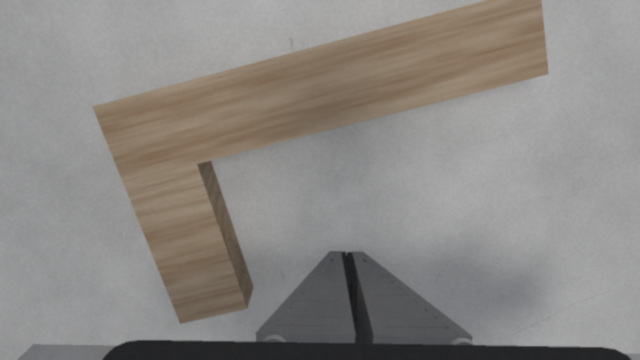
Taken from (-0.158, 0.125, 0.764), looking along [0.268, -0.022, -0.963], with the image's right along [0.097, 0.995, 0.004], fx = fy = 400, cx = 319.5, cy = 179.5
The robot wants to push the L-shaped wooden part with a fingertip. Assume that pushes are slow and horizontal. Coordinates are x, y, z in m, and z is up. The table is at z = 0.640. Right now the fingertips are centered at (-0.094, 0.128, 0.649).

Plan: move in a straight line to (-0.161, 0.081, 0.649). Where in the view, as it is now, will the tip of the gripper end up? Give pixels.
(157, 71)

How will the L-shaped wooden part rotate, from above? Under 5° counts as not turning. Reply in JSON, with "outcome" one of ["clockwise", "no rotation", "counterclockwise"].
{"outcome": "clockwise"}

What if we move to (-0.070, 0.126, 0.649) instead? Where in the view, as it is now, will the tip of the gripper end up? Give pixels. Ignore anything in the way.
(345, 339)
